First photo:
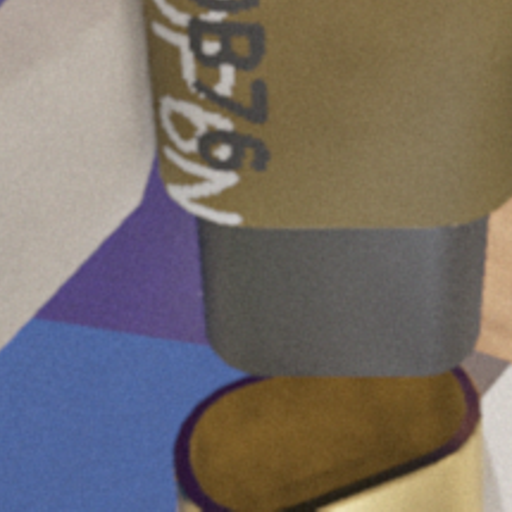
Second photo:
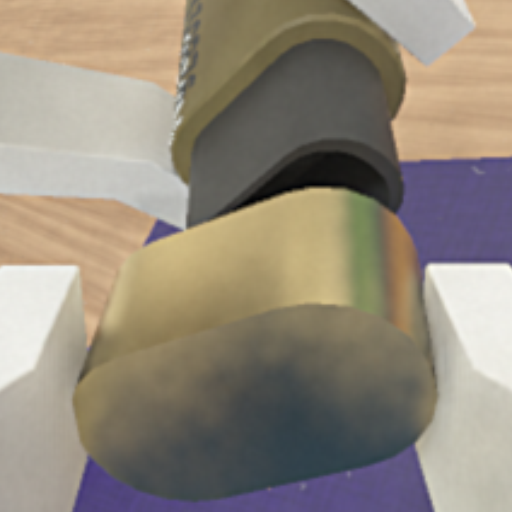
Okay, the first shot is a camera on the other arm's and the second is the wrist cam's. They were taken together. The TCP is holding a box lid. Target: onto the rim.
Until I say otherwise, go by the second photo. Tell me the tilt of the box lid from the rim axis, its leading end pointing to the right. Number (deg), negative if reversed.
5

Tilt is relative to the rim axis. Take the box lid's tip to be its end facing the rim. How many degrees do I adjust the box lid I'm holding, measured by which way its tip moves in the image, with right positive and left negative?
-5°

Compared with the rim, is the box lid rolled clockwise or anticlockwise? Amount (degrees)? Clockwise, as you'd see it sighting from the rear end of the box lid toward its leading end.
22° clockwise

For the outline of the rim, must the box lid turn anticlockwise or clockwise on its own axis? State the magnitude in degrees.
22° anticlockwise

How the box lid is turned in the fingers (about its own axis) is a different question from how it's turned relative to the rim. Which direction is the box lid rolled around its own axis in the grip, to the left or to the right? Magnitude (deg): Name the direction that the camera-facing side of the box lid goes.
25° left

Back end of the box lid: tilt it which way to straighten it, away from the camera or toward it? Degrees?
Away from the camera, 9°

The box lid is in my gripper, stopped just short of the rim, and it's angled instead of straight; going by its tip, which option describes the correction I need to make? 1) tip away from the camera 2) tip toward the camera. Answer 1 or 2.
2

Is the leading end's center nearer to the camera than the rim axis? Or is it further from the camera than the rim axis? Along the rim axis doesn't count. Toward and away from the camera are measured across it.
nearer

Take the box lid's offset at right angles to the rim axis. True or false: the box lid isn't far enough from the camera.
True

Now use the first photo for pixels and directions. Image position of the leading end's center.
(330, 417)

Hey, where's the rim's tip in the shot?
(342, 312)

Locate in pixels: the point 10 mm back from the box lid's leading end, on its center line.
(335, 488)

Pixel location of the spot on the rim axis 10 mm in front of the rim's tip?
(342, 374)

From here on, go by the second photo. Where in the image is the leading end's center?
(260, 291)

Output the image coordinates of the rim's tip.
(289, 229)

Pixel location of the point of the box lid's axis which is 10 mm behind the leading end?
(253, 349)

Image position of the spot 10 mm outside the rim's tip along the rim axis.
(292, 285)

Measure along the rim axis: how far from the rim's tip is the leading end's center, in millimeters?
12.4 mm

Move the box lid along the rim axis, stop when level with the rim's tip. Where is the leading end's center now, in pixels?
(259, 220)

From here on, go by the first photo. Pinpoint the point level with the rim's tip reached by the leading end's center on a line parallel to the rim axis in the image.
(330, 339)

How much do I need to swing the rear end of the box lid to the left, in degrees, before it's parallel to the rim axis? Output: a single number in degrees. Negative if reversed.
3

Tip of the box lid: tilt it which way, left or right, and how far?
3° to the right
